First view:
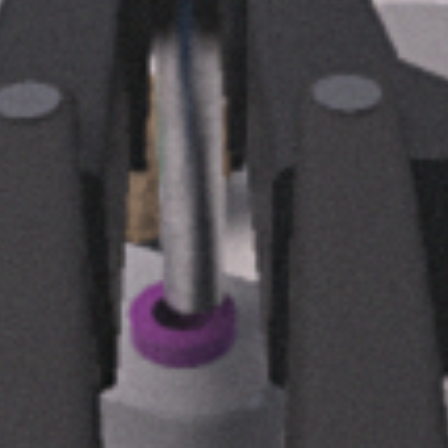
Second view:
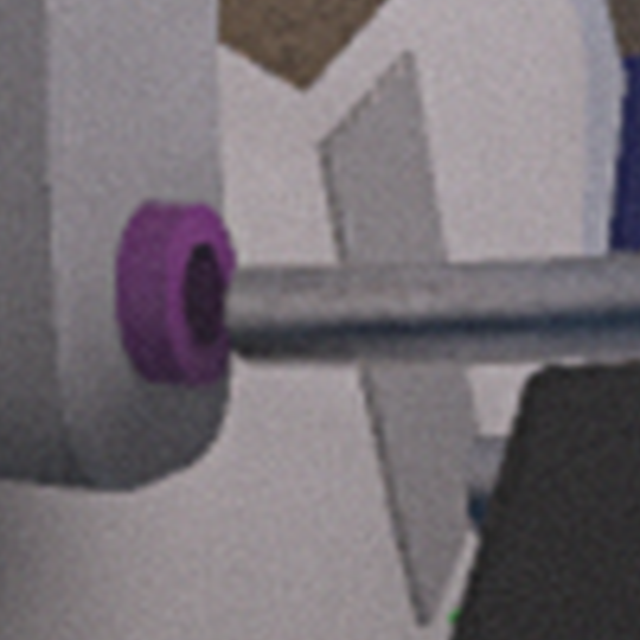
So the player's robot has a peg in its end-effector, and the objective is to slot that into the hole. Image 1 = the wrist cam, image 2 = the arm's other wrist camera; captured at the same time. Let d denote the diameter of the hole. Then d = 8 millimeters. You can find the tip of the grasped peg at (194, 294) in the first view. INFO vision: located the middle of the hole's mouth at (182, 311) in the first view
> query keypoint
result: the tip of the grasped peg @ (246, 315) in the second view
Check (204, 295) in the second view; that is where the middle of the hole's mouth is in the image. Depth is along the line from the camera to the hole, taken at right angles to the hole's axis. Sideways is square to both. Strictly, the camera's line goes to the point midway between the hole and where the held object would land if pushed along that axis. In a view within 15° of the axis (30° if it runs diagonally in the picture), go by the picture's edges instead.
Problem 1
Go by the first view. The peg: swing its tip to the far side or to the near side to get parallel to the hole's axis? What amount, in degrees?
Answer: 2 degrees to the far side
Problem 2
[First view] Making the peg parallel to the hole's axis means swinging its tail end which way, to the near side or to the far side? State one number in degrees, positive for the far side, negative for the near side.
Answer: -2
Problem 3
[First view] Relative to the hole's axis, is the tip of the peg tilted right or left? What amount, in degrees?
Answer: 1 degree right
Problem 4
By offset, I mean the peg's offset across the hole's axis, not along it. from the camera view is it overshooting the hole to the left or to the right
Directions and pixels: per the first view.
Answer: to the right
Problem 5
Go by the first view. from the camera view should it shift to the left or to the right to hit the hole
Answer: to the left
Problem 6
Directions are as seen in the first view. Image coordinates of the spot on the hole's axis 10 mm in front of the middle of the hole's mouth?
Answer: (180, 250)
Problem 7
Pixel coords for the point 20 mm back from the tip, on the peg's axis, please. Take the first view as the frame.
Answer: (190, 161)
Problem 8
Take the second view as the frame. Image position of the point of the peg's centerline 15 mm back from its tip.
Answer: (451, 314)
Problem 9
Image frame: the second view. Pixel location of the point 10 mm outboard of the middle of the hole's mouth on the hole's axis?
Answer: (337, 301)
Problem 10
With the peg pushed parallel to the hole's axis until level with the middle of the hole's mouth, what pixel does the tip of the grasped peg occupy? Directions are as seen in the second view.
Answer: (209, 313)
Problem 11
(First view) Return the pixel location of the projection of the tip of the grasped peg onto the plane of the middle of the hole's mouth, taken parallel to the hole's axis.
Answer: (194, 310)
